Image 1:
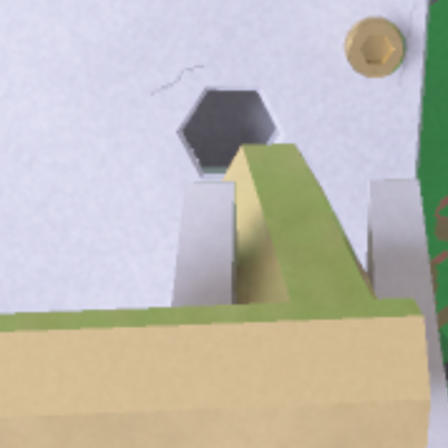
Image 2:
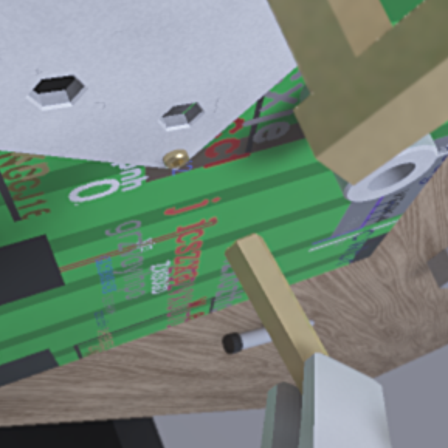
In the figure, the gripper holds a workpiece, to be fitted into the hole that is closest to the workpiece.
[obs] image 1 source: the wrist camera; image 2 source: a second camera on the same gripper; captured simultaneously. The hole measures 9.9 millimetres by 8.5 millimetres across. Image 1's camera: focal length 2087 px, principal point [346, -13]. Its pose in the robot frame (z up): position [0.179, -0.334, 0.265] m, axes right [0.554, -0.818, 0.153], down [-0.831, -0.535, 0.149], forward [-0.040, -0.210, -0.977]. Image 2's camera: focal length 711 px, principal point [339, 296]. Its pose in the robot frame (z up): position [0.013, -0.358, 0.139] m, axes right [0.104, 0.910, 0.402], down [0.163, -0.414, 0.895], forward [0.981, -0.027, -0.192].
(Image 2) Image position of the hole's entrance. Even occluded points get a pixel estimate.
[181, 116]
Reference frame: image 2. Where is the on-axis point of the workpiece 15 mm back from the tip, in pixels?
[276, 305]
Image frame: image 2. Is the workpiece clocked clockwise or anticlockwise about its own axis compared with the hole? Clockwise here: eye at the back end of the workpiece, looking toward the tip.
anticlockwise
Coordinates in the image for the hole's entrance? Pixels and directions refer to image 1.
[231, 133]
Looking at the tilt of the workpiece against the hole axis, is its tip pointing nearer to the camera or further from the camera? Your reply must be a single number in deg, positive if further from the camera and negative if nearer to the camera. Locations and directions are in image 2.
-1
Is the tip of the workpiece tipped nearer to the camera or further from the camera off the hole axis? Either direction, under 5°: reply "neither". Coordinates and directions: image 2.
neither
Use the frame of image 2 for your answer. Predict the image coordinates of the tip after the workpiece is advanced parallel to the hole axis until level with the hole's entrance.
[188, 118]
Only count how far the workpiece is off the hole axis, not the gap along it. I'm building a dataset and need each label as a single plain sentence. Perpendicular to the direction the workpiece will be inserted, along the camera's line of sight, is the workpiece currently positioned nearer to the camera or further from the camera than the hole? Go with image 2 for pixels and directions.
It is positioned further from the camera.
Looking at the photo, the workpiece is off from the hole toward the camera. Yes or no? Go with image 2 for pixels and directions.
No
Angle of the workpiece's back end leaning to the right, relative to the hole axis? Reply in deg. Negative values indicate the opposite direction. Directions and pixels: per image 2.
6
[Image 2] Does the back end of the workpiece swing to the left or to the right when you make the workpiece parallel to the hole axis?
left
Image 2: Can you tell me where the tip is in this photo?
[242, 243]
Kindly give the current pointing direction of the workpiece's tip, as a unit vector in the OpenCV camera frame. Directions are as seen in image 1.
[-0.09, -0.07, 0.99]
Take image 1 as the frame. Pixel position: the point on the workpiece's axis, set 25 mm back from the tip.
[288, 244]
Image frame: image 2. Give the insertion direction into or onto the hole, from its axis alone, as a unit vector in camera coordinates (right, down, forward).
[-0.40, -0.90, 0.19]
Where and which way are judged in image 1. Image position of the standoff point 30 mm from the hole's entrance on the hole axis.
[266, 209]
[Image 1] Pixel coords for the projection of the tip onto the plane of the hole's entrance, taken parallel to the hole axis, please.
[232, 113]
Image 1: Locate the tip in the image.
[269, 189]
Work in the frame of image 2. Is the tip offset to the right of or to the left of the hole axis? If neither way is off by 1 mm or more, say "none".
right
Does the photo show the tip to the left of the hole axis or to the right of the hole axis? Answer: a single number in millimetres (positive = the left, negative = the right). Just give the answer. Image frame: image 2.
-1.2
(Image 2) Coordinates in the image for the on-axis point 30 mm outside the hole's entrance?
[234, 240]
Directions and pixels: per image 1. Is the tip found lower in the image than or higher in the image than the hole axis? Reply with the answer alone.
higher
